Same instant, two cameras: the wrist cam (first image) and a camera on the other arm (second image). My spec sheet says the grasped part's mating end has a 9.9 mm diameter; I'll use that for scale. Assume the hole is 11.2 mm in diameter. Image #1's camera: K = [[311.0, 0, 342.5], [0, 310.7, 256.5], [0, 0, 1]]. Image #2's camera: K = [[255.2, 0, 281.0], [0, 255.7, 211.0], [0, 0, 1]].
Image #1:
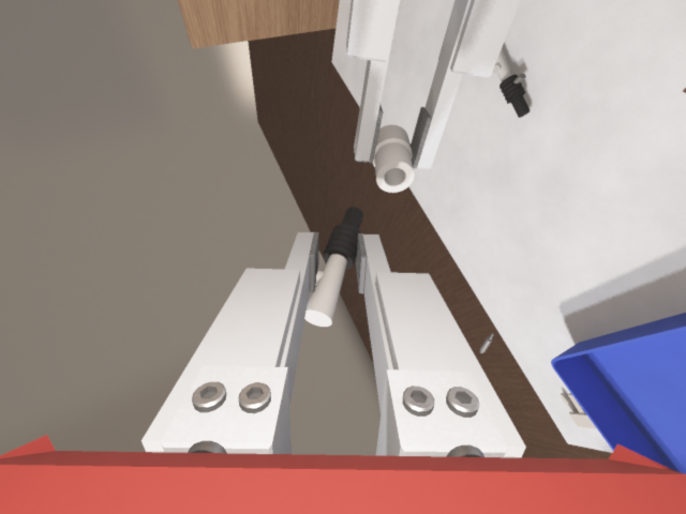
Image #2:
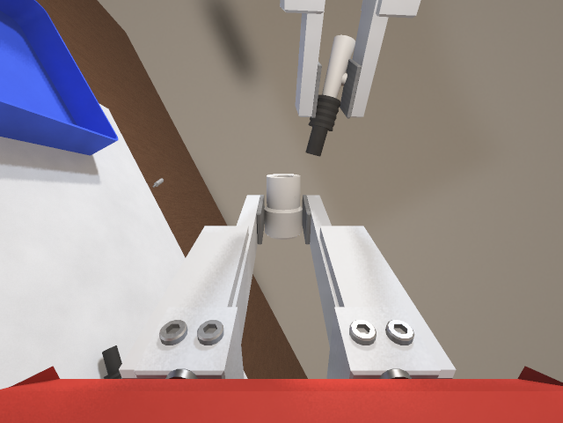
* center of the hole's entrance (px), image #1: (395, 177)
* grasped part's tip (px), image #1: (354, 213)
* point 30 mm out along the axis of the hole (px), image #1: (401, 217)
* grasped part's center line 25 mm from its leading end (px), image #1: (342, 247)
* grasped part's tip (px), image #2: (312, 154)
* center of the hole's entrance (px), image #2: (283, 175)
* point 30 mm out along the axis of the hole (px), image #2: (283, 120)
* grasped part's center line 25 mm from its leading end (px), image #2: (324, 113)
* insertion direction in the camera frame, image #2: [0.00, 0.97, 0.26]
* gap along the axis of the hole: 11 mm
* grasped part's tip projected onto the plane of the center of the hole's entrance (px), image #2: (312, 172)
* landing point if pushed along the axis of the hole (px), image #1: (354, 200)

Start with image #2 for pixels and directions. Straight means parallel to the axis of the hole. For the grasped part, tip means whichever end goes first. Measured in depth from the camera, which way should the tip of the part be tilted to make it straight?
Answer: Away from the camera

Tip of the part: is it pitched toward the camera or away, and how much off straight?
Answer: Toward, 2.8°

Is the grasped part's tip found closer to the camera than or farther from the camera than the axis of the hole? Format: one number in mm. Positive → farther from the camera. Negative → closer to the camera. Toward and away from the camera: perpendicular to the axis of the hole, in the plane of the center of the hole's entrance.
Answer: 19

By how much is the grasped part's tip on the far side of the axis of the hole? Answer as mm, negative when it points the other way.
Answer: 19

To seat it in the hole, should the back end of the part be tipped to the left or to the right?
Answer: left

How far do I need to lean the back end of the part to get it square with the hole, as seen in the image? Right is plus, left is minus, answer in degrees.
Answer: -14.4°

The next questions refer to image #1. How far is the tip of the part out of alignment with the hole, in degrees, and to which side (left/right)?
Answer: 14.5 degrees, right

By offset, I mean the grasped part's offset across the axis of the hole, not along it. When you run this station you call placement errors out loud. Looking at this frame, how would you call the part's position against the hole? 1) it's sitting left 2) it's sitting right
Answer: 1
